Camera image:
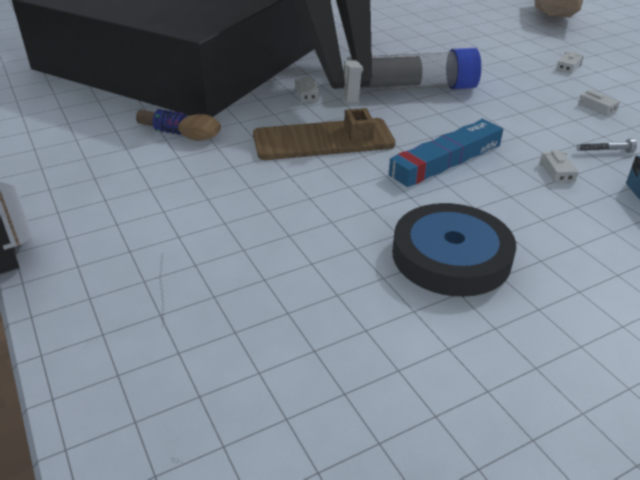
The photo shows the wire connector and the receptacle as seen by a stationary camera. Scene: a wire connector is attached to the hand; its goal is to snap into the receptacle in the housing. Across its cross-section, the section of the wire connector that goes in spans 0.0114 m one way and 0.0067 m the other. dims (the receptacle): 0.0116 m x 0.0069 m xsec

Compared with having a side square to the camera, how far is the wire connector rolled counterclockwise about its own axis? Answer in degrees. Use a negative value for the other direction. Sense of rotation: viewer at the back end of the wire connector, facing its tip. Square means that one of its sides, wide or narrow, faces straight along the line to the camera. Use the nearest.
15

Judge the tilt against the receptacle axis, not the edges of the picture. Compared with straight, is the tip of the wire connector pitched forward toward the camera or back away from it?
The tip is pitched forward toward the camera.

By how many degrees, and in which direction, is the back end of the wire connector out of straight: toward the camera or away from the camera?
7°, away from the camera

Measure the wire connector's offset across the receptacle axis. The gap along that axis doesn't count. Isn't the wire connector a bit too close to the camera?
No

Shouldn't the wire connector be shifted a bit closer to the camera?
Yes

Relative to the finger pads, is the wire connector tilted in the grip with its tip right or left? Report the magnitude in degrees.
left, 5°

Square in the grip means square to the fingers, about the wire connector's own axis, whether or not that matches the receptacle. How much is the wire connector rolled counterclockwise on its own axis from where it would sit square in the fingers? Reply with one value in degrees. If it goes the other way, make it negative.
0

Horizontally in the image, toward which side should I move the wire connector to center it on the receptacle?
The right.

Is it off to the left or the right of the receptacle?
left

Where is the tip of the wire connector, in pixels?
[350, 99]

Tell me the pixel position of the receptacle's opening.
[359, 115]

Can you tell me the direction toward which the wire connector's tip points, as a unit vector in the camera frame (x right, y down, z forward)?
[-0.07, 0.85, 0.52]

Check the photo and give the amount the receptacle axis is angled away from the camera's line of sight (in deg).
63°

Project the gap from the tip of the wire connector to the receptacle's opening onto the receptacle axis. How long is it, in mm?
7 mm

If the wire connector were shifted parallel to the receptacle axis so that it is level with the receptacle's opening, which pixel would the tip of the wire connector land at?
[349, 110]
